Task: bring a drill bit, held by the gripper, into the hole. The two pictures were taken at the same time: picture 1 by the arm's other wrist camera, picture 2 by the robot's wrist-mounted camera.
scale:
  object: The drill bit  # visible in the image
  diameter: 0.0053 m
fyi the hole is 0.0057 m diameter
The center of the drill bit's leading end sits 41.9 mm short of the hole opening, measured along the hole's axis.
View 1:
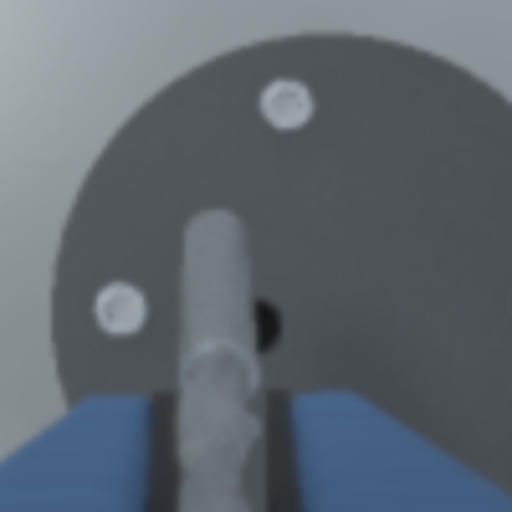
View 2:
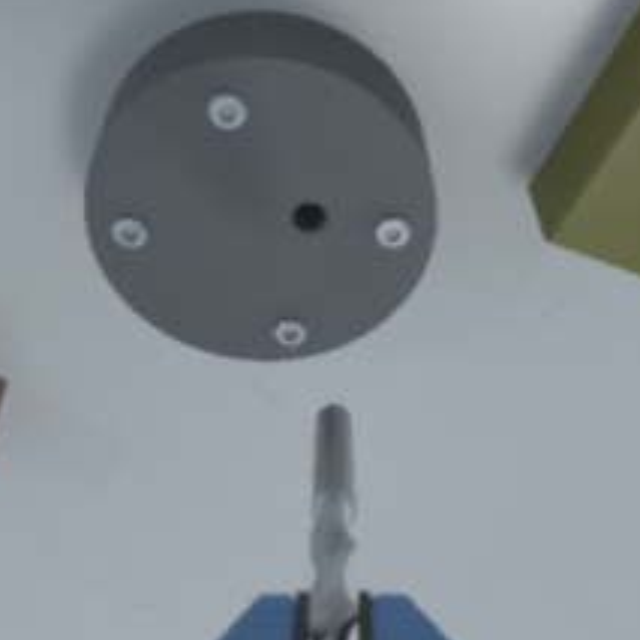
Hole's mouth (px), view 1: (255, 327)
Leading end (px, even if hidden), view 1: (215, 238)
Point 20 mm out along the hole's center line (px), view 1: (255, 330)
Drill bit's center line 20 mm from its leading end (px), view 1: (217, 329)
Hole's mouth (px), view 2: (308, 218)
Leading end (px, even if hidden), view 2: (333, 419)
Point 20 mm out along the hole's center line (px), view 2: (309, 287)
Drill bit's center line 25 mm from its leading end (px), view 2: (333, 498)
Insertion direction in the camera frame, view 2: [-0.02, -0.69, 0.73]
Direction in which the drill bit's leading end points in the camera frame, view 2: [0.00, -0.38, 0.93]
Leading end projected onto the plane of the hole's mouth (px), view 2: (327, 257)
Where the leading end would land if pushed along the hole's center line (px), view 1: (224, 253)
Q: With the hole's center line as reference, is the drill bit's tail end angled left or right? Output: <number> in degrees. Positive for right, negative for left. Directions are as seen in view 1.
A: 1.6
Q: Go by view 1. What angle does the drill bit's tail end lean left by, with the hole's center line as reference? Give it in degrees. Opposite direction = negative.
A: -1.6
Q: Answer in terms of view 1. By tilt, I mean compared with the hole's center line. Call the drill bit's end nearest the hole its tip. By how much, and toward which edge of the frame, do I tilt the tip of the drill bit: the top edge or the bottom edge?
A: 21.3° toward the bottom edge
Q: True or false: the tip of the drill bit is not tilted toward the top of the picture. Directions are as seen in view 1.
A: False
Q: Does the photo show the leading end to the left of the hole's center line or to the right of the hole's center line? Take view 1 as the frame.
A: Left
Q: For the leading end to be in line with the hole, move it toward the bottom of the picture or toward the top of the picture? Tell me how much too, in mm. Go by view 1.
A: 8 mm down
